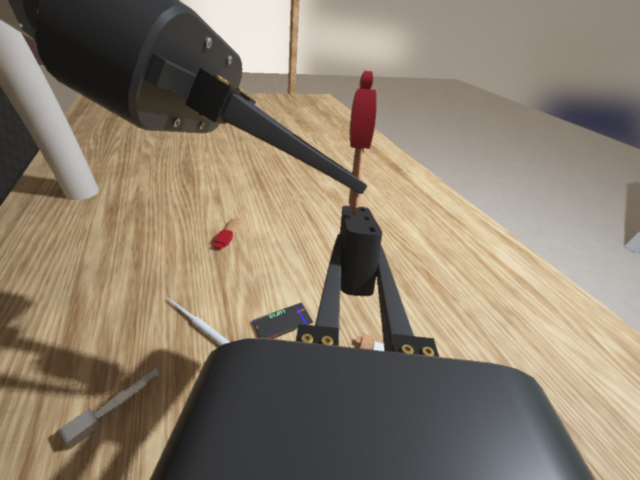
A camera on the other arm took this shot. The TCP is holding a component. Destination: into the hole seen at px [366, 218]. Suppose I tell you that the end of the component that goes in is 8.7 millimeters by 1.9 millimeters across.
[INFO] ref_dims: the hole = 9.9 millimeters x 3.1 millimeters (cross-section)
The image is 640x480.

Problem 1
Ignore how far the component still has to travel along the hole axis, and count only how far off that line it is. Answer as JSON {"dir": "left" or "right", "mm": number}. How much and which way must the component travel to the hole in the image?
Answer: {"dir": "right", "mm": 9}
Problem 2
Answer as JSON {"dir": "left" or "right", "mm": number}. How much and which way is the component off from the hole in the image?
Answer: {"dir": "left", "mm": 9}
